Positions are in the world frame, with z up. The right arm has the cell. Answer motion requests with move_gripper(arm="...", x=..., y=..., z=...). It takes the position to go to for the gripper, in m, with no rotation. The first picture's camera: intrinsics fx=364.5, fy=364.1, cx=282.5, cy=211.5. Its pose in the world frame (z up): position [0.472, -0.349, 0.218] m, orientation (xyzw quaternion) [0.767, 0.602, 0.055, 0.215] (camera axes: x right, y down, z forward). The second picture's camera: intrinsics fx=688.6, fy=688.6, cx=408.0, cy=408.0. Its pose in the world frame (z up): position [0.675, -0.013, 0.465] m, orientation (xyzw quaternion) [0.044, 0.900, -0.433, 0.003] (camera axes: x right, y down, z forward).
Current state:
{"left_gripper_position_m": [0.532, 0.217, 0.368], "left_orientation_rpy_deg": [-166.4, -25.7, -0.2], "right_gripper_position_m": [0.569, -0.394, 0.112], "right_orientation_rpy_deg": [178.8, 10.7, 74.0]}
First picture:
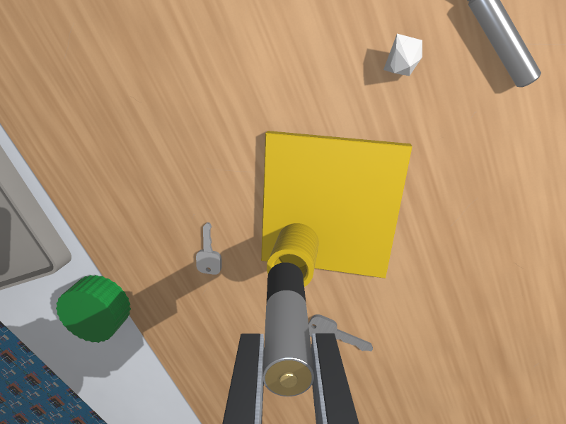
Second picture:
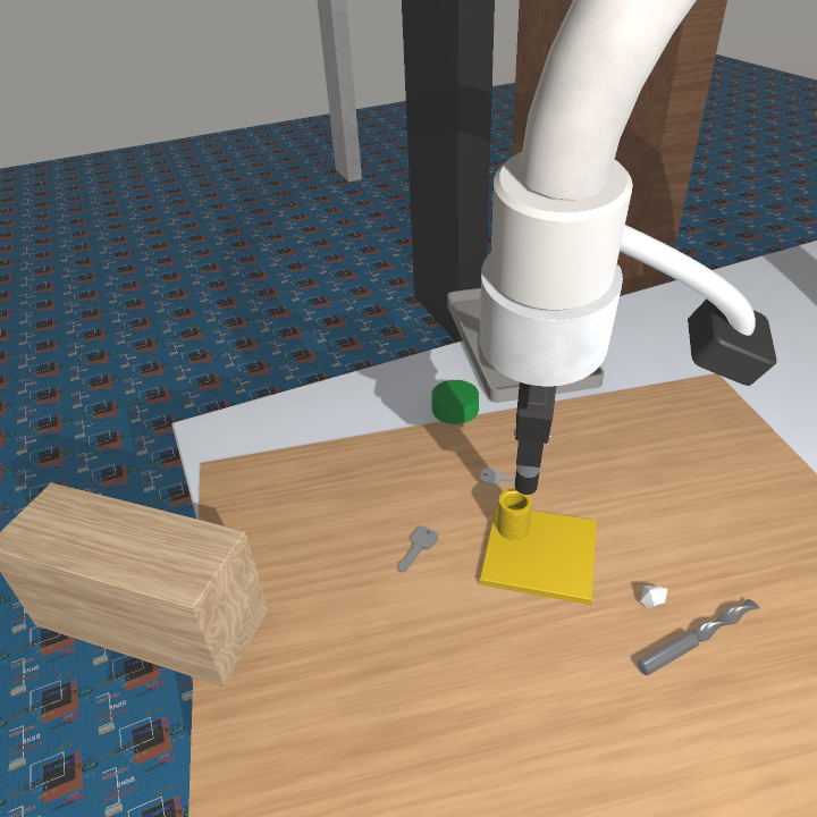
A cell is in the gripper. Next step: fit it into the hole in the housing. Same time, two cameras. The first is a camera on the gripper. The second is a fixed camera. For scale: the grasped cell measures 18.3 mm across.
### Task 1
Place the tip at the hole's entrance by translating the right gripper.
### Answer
move_gripper(arm="right", x=0.576, y=-0.397, z=0.093)
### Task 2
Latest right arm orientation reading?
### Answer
[178.8, 10.7, 74.0]
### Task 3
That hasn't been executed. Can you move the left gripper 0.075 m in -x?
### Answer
move_gripper(arm="left", x=0.457, y=0.217, z=0.368)
